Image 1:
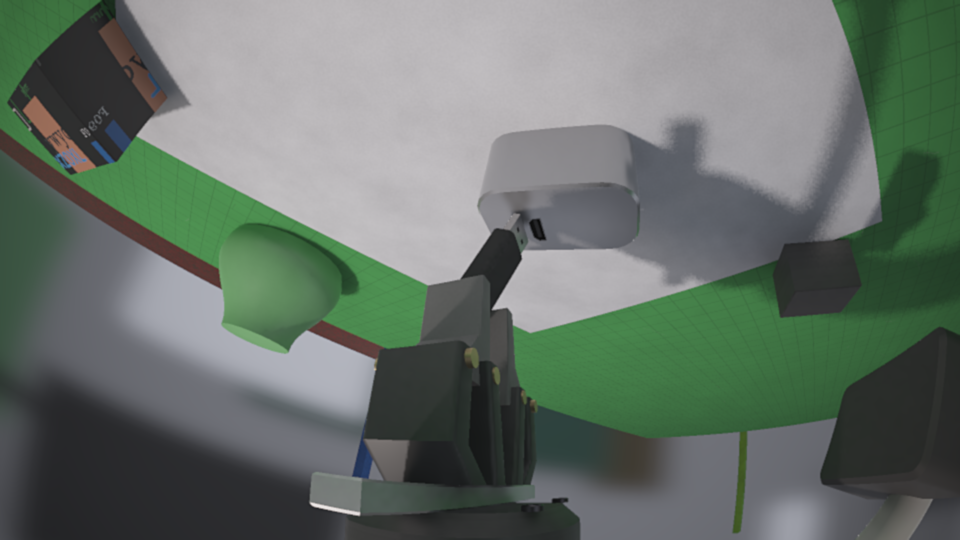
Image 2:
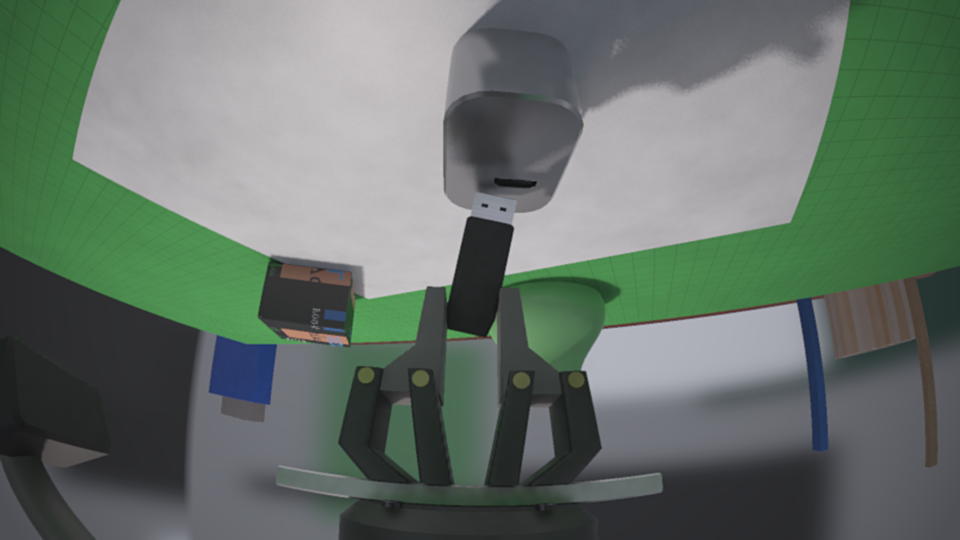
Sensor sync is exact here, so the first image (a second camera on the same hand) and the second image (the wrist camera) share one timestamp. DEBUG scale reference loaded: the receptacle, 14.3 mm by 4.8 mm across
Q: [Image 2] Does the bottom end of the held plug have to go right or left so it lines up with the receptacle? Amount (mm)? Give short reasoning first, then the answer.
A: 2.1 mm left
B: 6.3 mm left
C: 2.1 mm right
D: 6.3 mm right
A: Leading end at [496, 197], receptacle at [515, 183]
Gap along the axis ≈ 2.5 mm
Pushed straight in, it lands at [496, 191]
Its miss has a component of 18.8 px left
Scale that way ≈ 2.97 px/mm
Offset = 18.8 / 2.97 = 6.3 mm
Answer: D
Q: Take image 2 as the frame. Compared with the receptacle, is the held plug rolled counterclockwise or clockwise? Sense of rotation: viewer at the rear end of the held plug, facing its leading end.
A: Counterclockwise
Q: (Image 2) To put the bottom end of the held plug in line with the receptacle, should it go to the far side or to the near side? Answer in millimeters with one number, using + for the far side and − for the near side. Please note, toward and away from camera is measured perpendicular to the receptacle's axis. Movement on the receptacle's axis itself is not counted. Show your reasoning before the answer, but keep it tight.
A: Image 2: leading end at [496, 197], receptacle at [515, 183]
Image 1: leading end at [519, 227], receptacle at [537, 230]
Let g be the gap along the axis, d the offset away from image 2's camera, and s the offset to the right in image 2
s ≈ -6.3 mm
In image 2 it looks 4.6 mm out along the axis: 0.82 g + 0.57 d + 0.02 s = 4.6
In image 1 it looks -6.7 mm across the axis (right is positive): -0.92 d + 0.39 s = -6.7
Solving: g = 2.6 mm, d = 4.6 mm
Answer: -4.6
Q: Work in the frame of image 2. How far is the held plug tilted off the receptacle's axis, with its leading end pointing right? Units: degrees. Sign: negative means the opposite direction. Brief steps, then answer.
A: Leading end at [496, 197]
30 mm back along its center line: [477, 284]
If it were straight, that would be at [495, 280]
The difference has a component of 19.5 px left
At about 3.16 px/mm, that's 19.5 / 3.16 = 6.2 mm
Its rear end leans asin(6.2 / 30) = 12° that way, so its leading end points right
Answer: 12
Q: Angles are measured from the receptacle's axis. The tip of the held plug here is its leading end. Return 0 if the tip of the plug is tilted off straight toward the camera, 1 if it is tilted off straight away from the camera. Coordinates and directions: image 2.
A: 0
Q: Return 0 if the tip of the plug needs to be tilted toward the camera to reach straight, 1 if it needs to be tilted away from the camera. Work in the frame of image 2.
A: 1
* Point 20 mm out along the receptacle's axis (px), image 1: [531, 275]
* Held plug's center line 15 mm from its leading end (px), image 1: [501, 255]
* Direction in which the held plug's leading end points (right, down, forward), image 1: [0.48, -0.73, 0.48]
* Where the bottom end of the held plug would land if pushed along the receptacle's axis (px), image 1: [520, 221]
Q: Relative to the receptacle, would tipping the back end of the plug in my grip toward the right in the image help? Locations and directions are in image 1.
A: Yes
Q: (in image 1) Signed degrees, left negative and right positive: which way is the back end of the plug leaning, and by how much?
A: -19°
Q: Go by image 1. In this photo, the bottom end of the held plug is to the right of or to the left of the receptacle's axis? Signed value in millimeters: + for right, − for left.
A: -6.8
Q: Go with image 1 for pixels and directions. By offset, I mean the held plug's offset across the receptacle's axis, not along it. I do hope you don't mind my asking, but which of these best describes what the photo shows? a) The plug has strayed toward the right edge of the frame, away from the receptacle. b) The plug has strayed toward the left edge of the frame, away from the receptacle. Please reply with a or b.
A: b
